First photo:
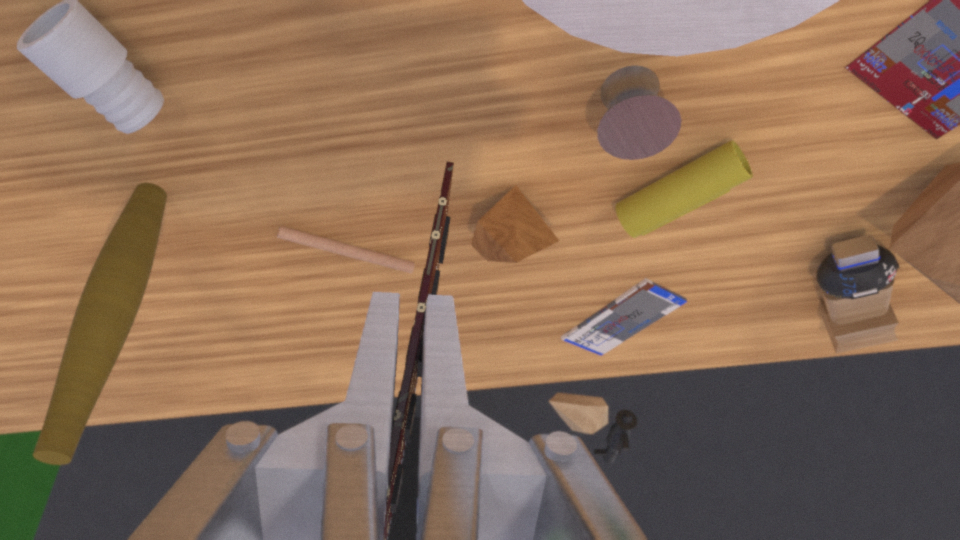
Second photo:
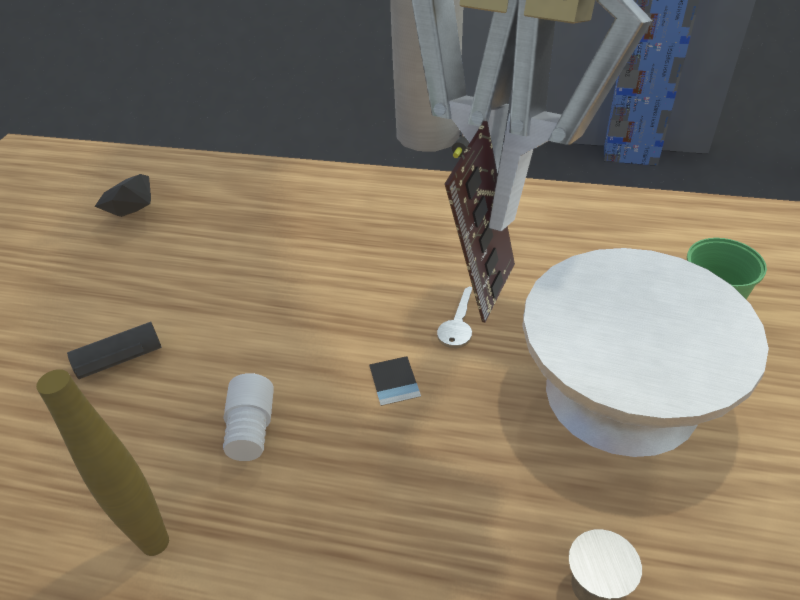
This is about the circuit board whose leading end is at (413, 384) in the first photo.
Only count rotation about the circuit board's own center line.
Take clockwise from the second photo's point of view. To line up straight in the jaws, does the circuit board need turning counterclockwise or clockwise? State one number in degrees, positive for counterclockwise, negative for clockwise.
-8
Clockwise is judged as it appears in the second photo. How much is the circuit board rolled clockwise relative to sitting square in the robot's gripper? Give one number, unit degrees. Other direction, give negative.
-8
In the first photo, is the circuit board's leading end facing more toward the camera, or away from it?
away
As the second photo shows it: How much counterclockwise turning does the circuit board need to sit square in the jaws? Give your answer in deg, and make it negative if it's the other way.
-8
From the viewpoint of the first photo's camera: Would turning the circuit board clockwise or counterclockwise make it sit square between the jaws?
counterclockwise
